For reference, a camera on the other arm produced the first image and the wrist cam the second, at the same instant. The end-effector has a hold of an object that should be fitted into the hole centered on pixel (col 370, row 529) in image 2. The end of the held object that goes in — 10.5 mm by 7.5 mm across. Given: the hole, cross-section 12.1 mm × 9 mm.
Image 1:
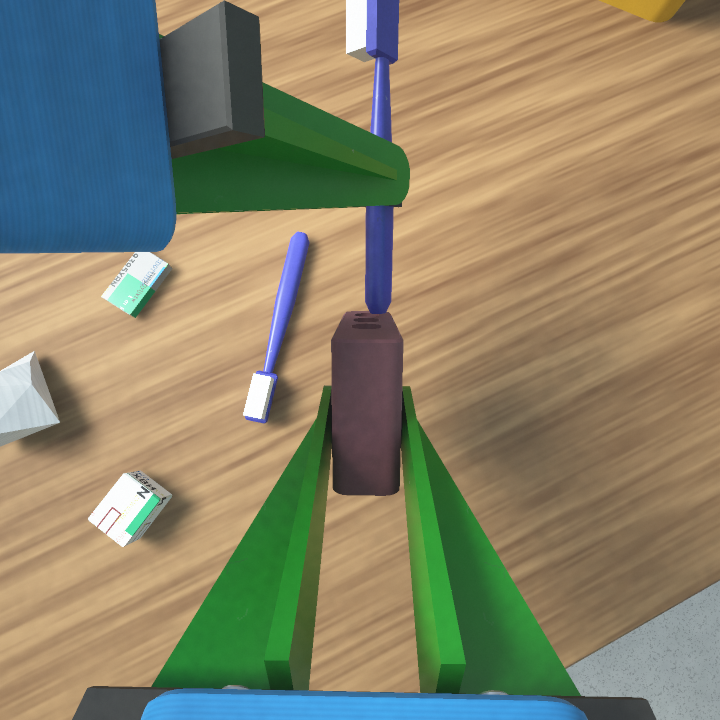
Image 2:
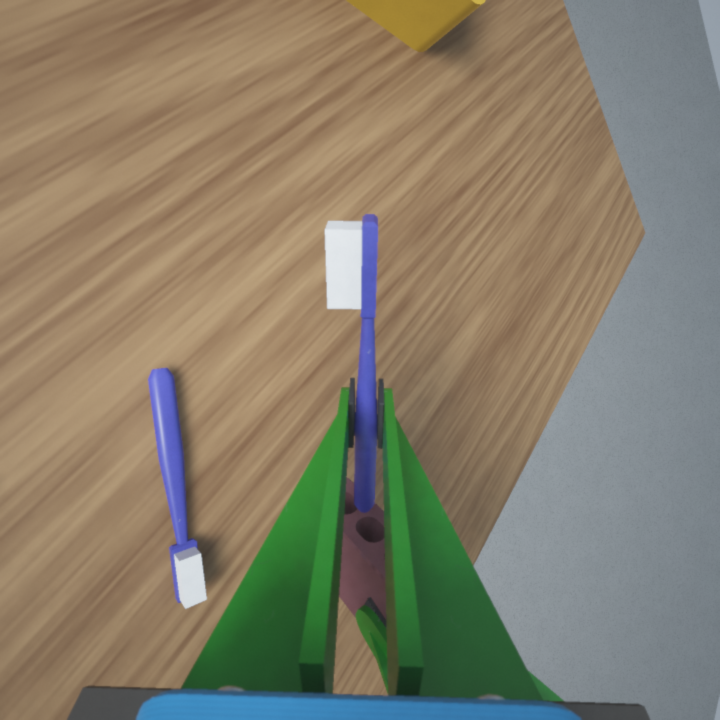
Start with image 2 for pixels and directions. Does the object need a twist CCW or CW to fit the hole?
It needs a 39.0° twist CCW.
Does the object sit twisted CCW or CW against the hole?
It sits twisted 39.0° CW.
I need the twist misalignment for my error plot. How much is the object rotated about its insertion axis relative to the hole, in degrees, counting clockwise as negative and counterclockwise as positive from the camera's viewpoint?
-39.0°
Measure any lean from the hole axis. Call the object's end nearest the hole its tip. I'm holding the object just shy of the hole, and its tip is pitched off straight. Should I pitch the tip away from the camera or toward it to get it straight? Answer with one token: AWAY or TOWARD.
TOWARD
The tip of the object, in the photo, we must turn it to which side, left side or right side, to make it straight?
right
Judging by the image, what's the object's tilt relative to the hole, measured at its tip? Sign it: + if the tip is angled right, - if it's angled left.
-1.8°
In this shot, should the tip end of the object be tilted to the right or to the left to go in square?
It should be tilted to the right.
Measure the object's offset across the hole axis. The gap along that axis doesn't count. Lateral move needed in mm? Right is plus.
2.1 mm
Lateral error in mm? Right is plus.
-2.1 mm
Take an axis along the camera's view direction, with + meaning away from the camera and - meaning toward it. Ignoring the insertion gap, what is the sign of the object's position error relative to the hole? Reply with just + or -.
+
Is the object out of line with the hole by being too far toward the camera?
No
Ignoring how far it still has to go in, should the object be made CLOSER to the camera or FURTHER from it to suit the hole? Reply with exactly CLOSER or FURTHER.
CLOSER
